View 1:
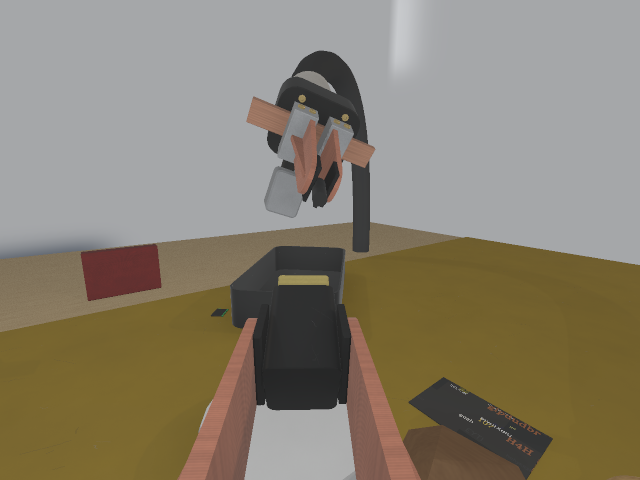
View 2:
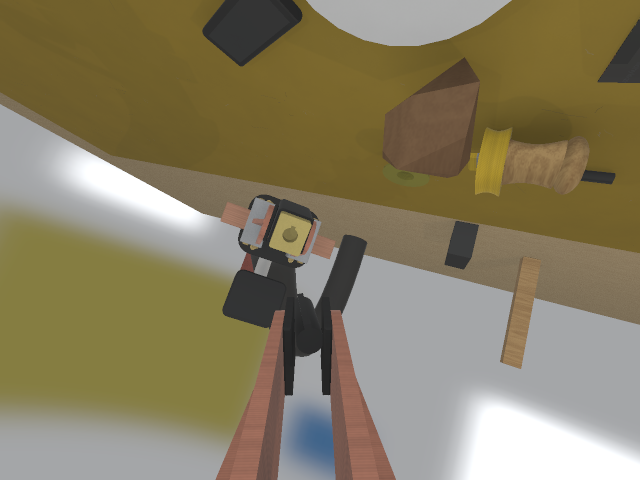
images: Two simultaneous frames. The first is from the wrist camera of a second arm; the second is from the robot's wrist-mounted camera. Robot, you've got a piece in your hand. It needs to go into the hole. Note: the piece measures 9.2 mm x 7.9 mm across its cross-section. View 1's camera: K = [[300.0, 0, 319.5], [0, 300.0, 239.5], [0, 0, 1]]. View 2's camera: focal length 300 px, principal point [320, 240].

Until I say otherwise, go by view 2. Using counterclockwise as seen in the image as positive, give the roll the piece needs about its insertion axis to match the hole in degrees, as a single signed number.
-30

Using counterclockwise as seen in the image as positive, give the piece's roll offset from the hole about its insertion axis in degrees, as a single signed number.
30

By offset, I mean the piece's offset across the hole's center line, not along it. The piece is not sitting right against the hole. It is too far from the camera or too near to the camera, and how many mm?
Too far from the camera, by 9.6 mm.

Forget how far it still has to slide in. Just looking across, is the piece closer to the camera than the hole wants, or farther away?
farther away

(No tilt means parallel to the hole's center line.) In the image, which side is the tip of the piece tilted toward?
Left

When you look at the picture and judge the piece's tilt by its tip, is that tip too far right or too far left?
The tip is too far left.

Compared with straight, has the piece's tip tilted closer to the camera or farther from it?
Farther from the camera.
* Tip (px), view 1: [319, 199]
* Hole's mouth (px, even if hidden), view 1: [303, 295]
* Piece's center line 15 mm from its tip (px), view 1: [319, 189]
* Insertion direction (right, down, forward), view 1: [0.03, 0.60, -0.80]
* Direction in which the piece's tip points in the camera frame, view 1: [0.03, 0.48, -0.88]
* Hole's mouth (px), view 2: [290, 235]
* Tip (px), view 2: [302, 306]
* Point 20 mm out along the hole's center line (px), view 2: [290, 247]
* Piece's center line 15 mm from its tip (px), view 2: [306, 325]
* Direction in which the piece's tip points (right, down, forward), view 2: [-0.15, -0.17, 0.97]
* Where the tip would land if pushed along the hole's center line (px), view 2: [298, 251]
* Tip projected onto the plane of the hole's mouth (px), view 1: [324, 281]

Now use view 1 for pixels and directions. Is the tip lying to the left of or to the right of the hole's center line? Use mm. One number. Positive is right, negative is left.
7.9

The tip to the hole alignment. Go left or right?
Left

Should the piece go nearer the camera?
No

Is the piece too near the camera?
Yes
